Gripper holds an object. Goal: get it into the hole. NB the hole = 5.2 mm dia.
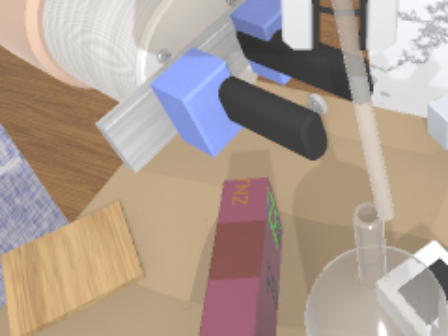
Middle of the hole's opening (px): (367, 214)
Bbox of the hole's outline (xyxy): [357, 205, 378, 222]
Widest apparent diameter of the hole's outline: 21 px
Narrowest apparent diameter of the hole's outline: 17 px
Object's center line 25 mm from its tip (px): (368, 129)
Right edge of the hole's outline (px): (378, 213)
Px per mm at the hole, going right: 3.9
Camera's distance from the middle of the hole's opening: 15.0 cm
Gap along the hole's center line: 0.9 mm
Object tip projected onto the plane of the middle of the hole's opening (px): (386, 217)
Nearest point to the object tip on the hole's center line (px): (367, 212)
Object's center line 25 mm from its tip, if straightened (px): (382, 150)
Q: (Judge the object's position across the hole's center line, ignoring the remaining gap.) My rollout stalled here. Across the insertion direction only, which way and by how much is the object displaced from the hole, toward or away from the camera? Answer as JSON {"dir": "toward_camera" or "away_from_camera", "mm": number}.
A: {"dir": "toward_camera", "mm": 1.4}
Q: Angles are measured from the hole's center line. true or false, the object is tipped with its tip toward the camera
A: true
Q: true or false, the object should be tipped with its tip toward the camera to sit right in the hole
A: false
